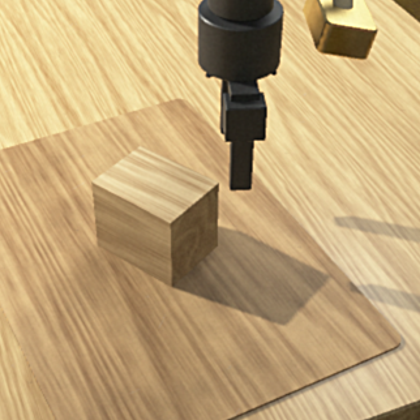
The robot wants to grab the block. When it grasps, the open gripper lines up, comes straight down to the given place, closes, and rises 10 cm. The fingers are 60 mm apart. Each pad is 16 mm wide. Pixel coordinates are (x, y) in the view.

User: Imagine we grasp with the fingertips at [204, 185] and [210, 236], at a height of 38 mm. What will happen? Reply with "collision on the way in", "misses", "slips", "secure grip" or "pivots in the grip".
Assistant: slips
